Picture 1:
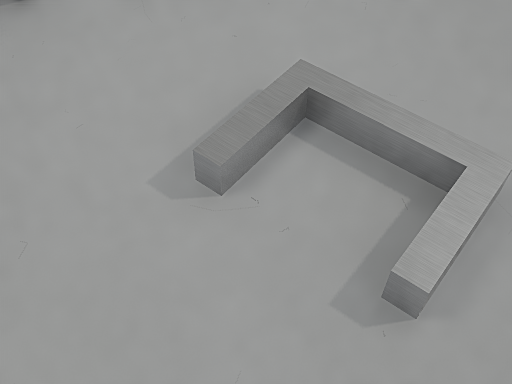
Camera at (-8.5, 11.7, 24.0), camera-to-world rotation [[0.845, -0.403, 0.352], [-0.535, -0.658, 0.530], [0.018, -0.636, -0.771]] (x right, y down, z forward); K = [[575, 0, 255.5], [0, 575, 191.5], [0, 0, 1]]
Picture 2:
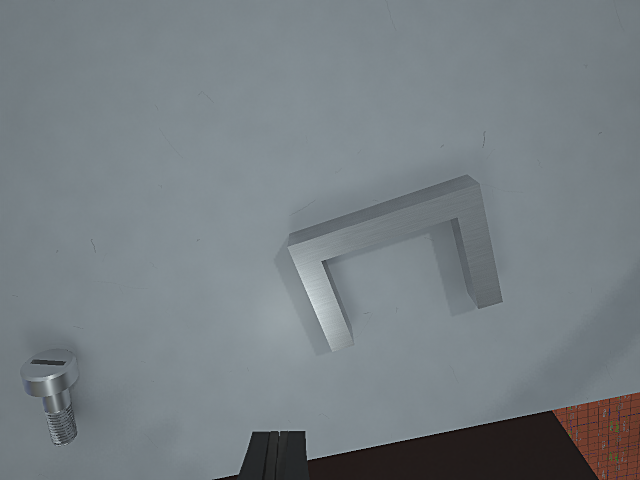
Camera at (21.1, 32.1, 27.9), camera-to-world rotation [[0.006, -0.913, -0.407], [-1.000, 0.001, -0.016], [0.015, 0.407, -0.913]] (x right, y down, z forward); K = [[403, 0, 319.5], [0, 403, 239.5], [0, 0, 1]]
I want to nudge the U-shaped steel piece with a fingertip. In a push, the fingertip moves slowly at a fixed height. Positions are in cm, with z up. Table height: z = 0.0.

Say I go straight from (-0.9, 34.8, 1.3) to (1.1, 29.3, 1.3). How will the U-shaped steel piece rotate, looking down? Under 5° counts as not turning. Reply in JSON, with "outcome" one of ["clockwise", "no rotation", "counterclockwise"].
{"outcome": "counterclockwise"}
